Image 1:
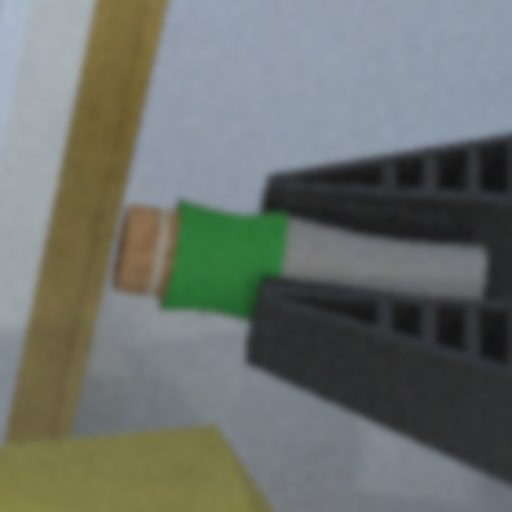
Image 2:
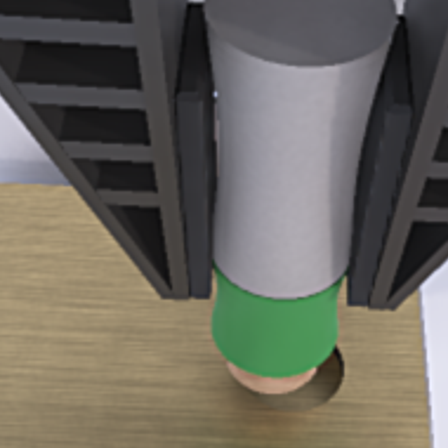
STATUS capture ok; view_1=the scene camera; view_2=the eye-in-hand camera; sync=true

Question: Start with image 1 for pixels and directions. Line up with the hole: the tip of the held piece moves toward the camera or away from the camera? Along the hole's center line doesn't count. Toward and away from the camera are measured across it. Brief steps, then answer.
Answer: Image 1: tip at [120, 247], hole at [97, 261]
Image 2: tip at [272, 355], hole at [292, 366]
Let g be the gap along the axis, d the offset away from image 1's camera, and s the offset downward in image 1
s ≈ -2.3 mm
In image 1 it looks 2.8 mm out along the axis: 1.0 g - 0.07 d = 2.8
In image 2 it looks -2.8 mm across the axis (right is positive): -0.77 d + 0.63 s = -2.8
Solving: g = 2.9 mm, d = 1.8 mm
So: toward
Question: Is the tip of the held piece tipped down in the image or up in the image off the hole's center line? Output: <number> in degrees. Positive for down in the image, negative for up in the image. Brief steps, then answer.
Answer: Tip at [120, 247]
30 mm back along its center line: [341, 281]
If it were straight, that would be at [342, 276]
The difference has a component of 4.9 px down in the image
At about 7.45 px/mm, that's 4.9 / 7.45 = 0.7 mm
Its back end leans asin(0.7 / 30) = 1° that way, so its tip points up in the image
So: -1
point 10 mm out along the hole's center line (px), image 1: [170, 270]
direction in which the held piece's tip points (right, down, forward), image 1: [-0.98, -0.16, 0.07]
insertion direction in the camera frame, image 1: [-0.99, -0.14, 0.09]
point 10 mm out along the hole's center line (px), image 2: [297, 322]
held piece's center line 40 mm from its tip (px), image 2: [294, 90]
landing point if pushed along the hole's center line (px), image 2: [271, 367]
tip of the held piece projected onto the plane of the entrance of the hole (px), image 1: [98, 244]
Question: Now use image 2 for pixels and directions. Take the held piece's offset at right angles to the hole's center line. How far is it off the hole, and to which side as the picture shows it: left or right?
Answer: 2.8 mm to the left
